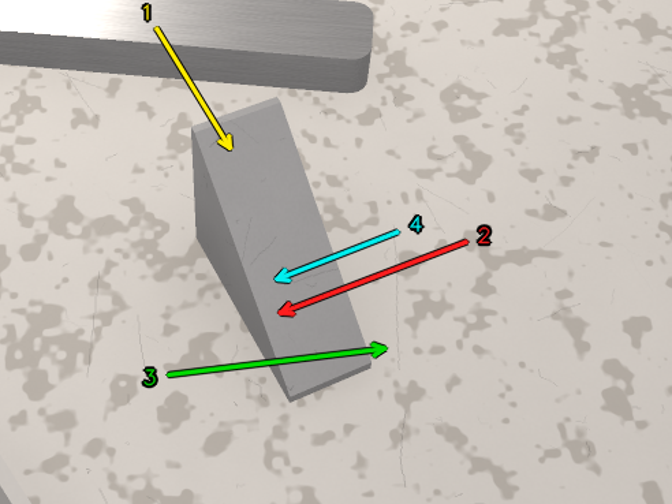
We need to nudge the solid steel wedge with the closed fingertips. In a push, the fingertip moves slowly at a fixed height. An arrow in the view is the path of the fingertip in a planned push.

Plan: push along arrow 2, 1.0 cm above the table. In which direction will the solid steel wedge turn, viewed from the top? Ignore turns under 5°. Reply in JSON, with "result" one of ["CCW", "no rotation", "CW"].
{"result": "CW"}
